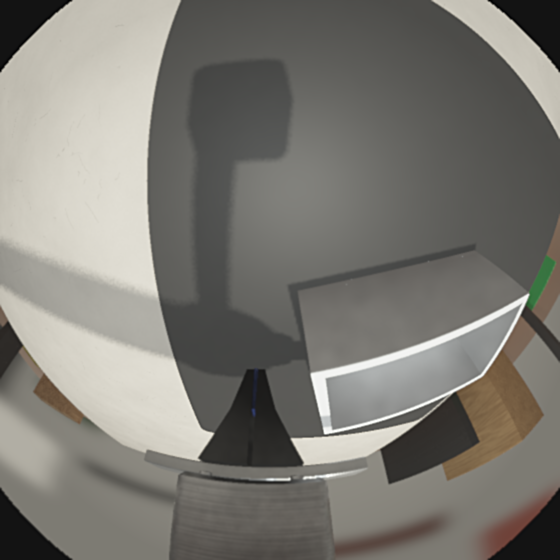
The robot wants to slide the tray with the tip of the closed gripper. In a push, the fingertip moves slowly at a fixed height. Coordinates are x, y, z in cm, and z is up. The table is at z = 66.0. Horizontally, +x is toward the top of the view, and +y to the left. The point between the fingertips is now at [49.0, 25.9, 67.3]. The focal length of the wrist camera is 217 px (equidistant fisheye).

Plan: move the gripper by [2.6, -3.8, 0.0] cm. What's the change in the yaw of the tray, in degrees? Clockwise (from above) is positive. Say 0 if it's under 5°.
13

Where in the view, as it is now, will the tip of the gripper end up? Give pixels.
[333, 338]
